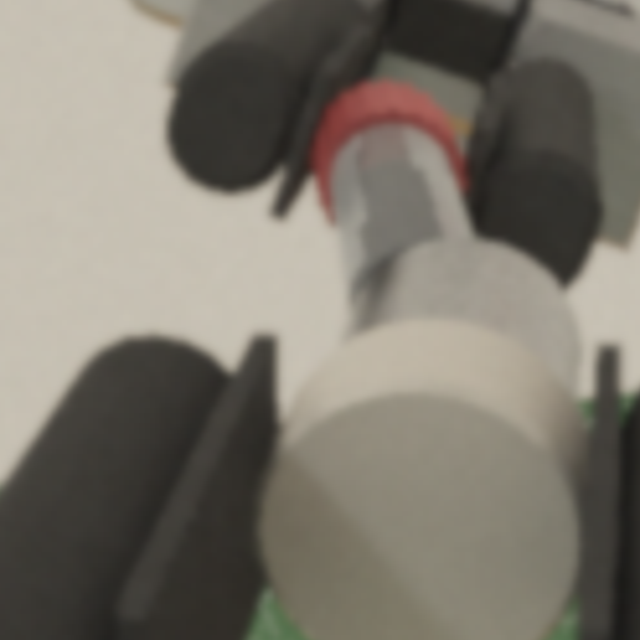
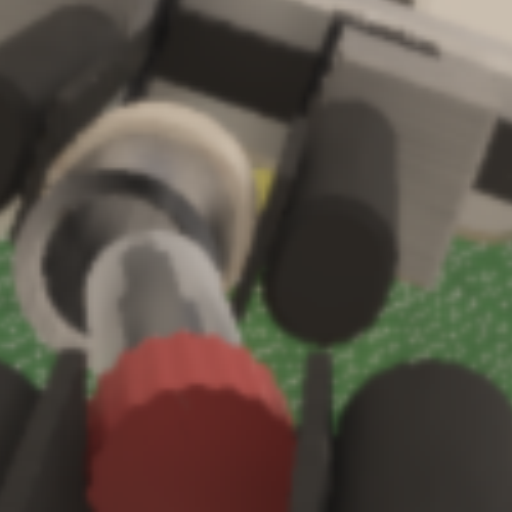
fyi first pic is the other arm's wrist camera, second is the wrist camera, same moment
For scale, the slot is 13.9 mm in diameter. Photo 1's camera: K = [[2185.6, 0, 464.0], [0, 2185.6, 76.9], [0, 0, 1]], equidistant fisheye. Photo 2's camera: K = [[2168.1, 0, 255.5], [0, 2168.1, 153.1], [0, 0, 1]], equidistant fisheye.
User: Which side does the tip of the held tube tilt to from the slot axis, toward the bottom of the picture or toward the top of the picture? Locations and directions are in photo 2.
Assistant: up
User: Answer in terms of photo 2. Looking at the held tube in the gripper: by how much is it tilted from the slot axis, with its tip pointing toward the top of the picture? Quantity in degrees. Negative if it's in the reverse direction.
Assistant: 3
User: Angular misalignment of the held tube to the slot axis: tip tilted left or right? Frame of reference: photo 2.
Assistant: left
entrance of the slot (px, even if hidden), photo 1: (462, 352)
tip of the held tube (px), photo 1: (421, 307)
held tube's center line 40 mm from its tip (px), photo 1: (388, 171)
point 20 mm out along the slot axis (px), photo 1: (481, 271)
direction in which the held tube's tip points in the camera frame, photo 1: [0.10, 0.24, -0.97]
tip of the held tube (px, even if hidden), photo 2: (152, 293)
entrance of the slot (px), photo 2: (115, 271)
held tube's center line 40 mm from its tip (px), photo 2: (189, 449)
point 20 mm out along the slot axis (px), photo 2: (84, 323)
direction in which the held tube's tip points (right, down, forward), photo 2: [-0.11, -0.21, 0.97]
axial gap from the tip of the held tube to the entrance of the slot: 7.3 mm
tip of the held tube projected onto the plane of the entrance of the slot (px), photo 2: (161, 275)
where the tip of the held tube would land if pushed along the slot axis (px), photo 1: (412, 338)
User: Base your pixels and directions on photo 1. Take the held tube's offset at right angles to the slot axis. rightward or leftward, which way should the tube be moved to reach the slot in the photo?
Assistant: rightward
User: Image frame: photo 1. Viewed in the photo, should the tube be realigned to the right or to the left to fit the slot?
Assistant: Right
